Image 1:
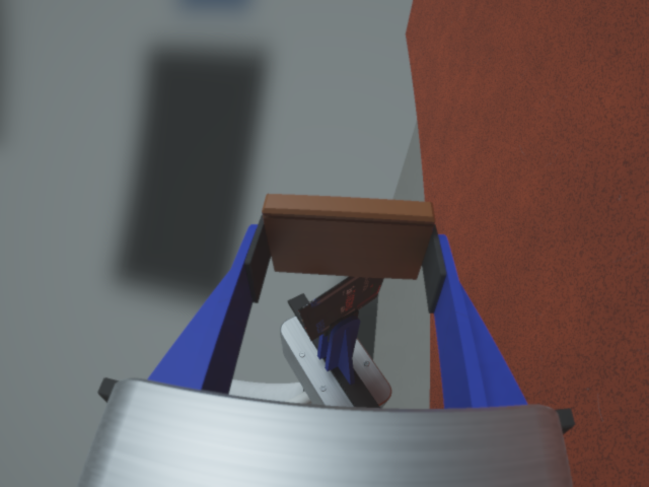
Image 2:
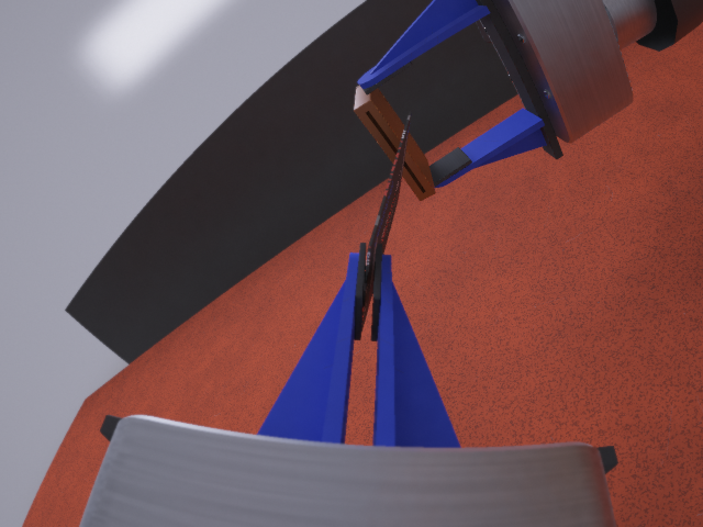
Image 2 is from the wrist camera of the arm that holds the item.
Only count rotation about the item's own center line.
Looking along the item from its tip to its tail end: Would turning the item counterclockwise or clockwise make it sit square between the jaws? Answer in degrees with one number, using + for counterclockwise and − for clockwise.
-2
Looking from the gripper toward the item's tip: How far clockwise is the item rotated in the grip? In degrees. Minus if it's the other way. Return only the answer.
2
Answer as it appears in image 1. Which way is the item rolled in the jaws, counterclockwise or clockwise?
Counterclockwise
